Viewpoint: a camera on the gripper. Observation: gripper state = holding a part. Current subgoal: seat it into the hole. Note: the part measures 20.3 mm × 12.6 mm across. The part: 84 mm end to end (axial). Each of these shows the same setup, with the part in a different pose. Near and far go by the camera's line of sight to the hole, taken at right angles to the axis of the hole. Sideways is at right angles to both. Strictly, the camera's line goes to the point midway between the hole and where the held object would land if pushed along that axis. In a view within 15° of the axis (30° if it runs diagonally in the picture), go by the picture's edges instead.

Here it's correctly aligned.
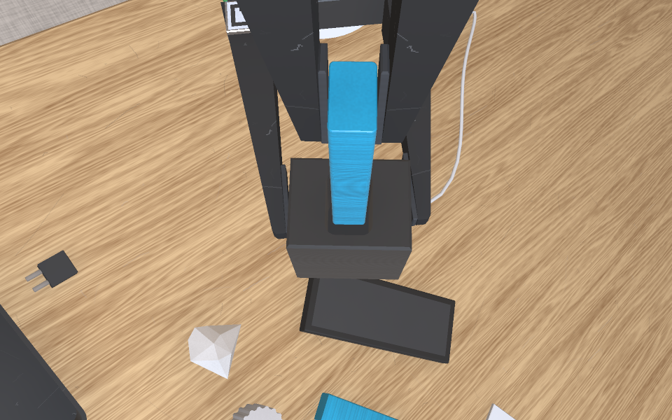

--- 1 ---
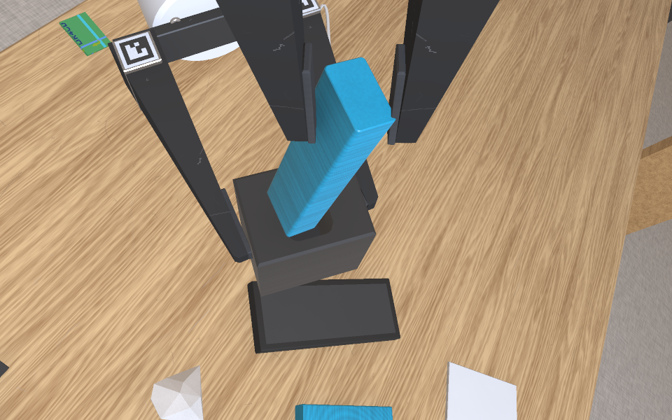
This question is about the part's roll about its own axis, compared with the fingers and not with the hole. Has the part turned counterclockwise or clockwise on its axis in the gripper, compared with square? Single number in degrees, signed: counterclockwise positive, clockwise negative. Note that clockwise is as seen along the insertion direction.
27.5
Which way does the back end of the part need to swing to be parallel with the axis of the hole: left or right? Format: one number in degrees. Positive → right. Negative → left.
-10.7
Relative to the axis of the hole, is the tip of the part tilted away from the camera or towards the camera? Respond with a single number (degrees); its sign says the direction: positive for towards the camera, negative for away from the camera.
3.5
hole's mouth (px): (303, 206)
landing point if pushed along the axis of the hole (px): (290, 215)
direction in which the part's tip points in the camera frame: [-0.28, 0.36, 0.89]

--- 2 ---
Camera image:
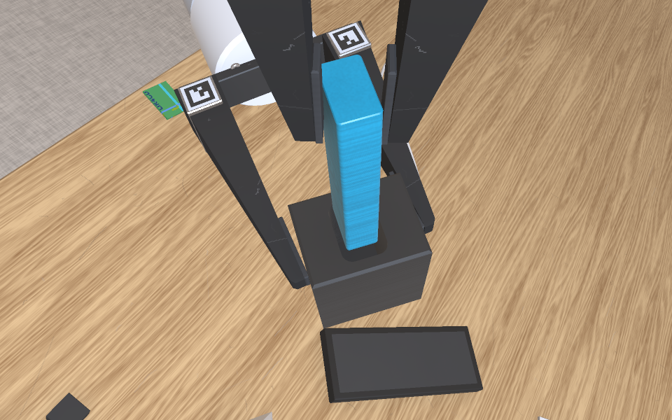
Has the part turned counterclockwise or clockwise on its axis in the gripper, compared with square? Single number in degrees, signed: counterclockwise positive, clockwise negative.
18.0
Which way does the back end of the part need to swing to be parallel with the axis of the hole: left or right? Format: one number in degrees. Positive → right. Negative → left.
-0.4
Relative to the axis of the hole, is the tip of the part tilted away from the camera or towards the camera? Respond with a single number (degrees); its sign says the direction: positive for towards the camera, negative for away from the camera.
0.1
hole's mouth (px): (357, 228)
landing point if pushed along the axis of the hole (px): (355, 232)
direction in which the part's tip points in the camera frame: [0.05, 0.44, 0.90]

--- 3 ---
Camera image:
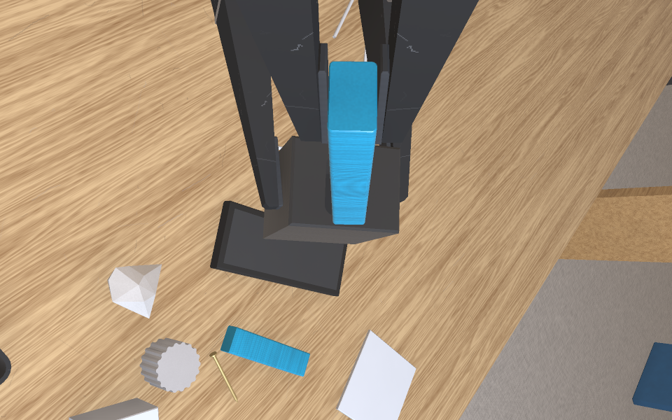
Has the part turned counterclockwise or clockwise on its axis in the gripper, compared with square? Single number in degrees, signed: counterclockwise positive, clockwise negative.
0.0
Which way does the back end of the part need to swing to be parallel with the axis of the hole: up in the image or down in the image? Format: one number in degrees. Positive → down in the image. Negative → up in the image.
16.8
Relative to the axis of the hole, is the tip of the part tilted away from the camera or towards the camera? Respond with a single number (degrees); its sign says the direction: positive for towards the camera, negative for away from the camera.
-10.9
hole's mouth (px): (346, 185)
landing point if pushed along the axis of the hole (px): (336, 206)
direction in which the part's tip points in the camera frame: [0.01, 0.30, 0.95]

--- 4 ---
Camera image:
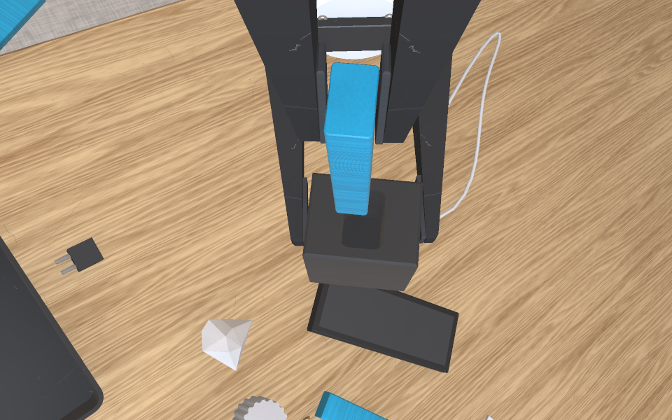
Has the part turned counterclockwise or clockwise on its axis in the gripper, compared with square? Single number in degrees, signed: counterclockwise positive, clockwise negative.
-4.7
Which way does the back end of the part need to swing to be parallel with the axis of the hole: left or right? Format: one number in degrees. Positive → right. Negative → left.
1.1
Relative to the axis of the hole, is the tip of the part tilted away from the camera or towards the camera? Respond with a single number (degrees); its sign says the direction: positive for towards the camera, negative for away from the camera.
-3.8
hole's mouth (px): (363, 218)
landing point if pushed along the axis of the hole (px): (352, 208)
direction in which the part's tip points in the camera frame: [0.04, 0.24, 0.97]

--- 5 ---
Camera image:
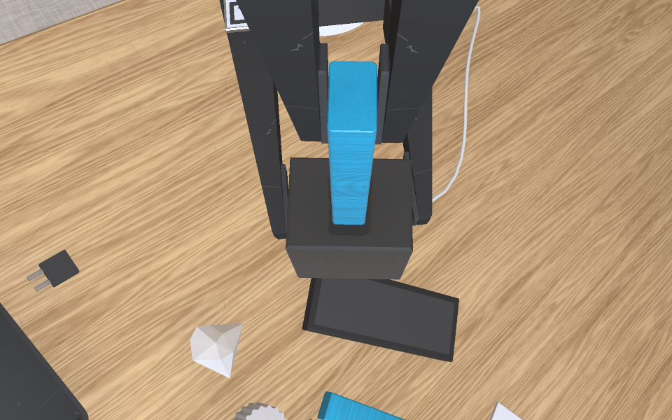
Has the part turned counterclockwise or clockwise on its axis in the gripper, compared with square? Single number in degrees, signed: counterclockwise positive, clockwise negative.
0.0
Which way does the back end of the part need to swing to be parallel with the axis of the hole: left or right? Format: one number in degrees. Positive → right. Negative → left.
-0.5
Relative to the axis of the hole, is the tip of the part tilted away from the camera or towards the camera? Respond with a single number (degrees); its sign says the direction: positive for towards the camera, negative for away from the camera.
0.4
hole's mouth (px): (349, 202)
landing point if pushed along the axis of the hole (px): (349, 200)
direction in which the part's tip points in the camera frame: [0.01, 0.30, 0.95]

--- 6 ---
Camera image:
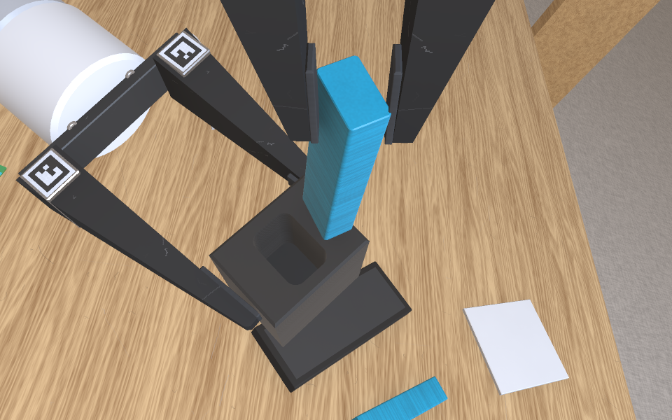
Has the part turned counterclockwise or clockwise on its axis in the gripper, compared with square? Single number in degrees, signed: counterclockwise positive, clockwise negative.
28.0
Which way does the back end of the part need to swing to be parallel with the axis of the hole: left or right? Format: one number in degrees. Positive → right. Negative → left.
-3.5
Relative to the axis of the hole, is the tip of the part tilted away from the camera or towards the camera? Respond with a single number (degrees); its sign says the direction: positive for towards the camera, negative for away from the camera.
2.5
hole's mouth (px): (289, 248)
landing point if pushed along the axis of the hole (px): (327, 214)
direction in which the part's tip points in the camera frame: [-0.10, 0.38, 0.92]

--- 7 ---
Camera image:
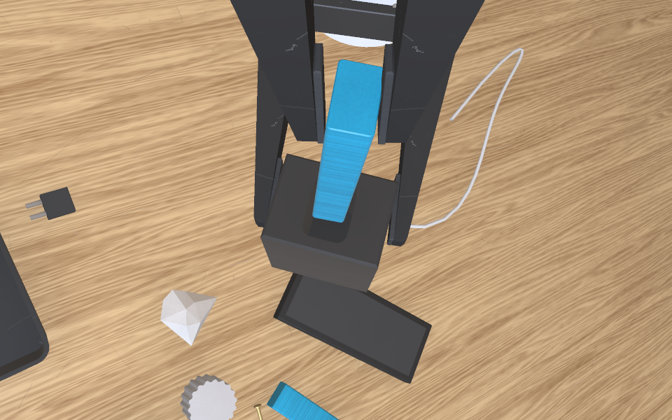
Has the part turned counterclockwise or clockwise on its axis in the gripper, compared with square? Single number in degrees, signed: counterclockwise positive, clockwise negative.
-8.5
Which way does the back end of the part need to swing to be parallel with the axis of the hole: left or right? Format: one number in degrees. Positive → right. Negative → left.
-3.2
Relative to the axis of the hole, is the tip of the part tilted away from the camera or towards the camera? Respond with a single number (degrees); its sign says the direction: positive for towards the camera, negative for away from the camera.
-0.6
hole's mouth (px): (330, 208)
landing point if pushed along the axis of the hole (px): (331, 204)
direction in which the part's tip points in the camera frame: [-0.08, 0.28, 0.96]
